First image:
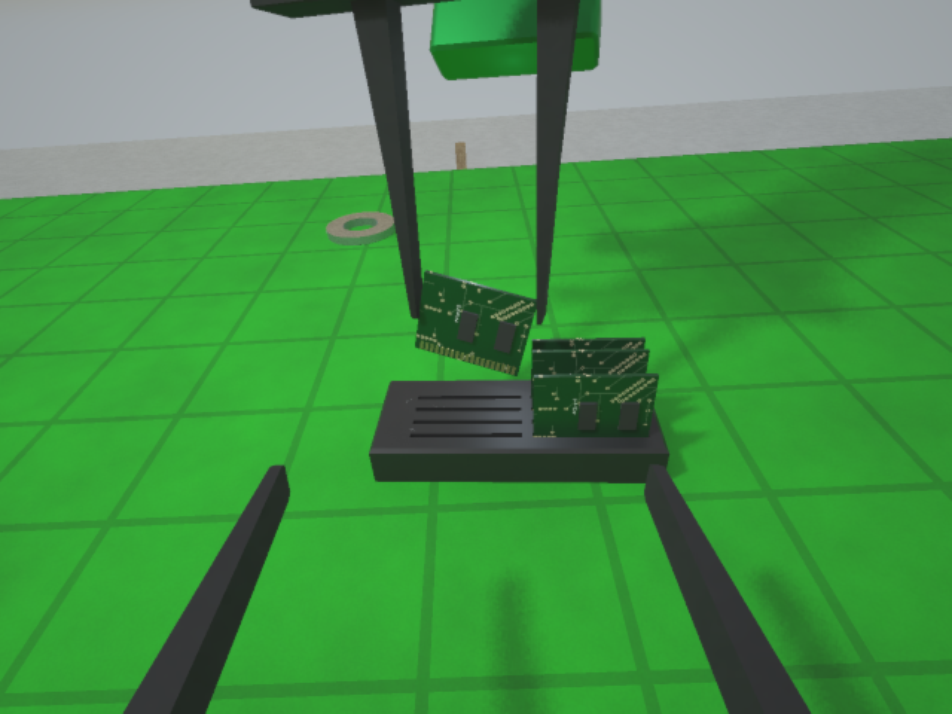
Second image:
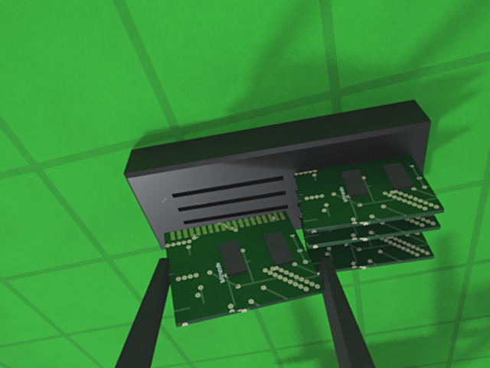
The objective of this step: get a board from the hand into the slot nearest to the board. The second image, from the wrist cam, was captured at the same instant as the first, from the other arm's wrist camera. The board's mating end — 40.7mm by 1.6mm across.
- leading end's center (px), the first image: [465, 361]
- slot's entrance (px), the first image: [469, 397]
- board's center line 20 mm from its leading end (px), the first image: [474, 316]
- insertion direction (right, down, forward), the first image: [0.06, 0.82, 0.58]
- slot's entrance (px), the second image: [227, 187]
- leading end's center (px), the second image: [226, 222]
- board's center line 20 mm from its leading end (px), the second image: [241, 270]
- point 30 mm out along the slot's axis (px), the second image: [227, 251]
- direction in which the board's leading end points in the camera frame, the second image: [-0.25, -0.60, 0.76]
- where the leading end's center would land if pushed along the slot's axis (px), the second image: [226, 187]
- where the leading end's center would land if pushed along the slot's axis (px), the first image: [468, 397]
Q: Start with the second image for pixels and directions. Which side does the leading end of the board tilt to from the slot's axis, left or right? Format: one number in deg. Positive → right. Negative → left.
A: -13
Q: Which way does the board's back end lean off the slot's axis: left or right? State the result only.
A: right
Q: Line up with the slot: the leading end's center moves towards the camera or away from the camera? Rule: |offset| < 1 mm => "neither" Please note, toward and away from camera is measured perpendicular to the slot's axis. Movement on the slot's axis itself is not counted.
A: neither
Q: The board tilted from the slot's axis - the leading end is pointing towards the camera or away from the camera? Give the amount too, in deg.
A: 2 degrees away
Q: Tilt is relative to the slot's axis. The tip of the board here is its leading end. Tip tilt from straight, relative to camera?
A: 2° away from the camera.
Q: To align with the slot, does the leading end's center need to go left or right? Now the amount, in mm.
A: 0.2 mm right
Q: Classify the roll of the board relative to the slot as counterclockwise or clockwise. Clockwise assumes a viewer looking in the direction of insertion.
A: clockwise
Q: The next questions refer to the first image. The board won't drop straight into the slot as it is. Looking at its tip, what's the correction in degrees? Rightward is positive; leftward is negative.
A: +13°
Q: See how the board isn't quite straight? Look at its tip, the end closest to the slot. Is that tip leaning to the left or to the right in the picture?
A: Left
